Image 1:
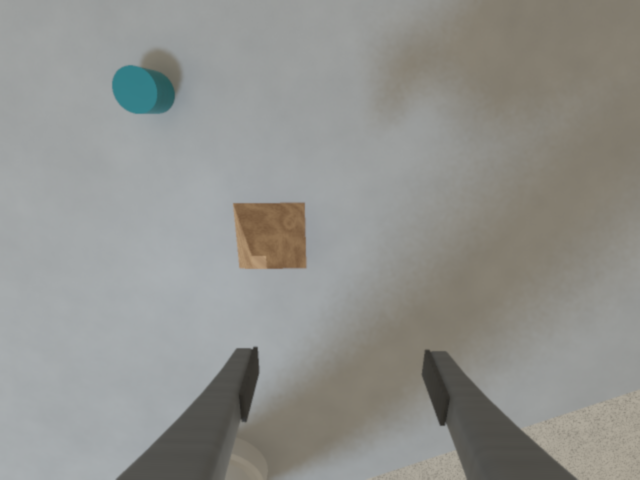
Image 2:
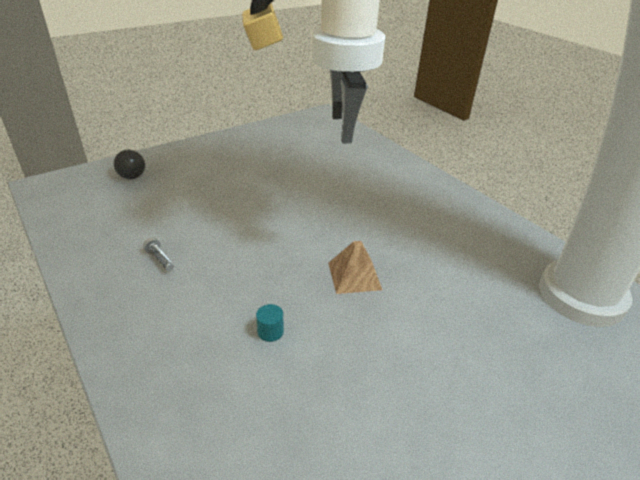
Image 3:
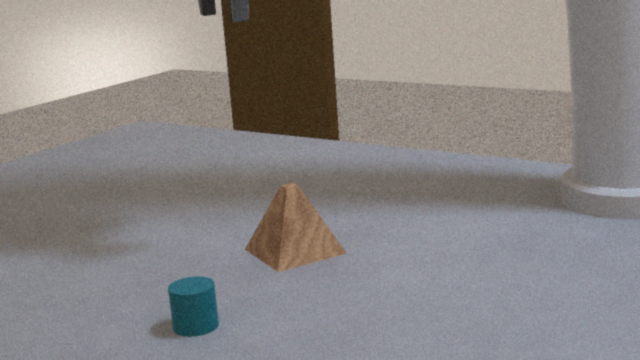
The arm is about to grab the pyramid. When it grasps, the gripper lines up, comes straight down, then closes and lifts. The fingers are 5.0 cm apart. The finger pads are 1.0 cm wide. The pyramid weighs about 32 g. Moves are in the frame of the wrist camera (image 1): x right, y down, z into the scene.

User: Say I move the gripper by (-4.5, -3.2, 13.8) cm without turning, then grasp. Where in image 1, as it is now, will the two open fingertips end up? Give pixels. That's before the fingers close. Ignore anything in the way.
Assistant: (229, 246) and (300, 246)

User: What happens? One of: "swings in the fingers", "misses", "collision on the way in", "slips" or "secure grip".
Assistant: secure grip

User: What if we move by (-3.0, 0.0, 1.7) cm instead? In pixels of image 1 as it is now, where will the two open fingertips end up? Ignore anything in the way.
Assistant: (184, 342) and (324, 344)

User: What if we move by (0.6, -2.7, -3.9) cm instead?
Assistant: (254, 288) and (516, 292)

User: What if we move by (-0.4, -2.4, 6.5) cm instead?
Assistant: (273, 266) and (374, 267)

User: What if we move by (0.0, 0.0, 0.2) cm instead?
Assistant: (259, 357) and (421, 360)

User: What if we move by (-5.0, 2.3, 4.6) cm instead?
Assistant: (163, 375) and (277, 376)

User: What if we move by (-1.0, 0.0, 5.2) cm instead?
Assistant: (257, 319) and (366, 321)

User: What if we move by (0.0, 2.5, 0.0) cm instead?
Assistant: (259, 439) and (422, 442)

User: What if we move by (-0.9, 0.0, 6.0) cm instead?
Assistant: (262, 316) and (367, 317)
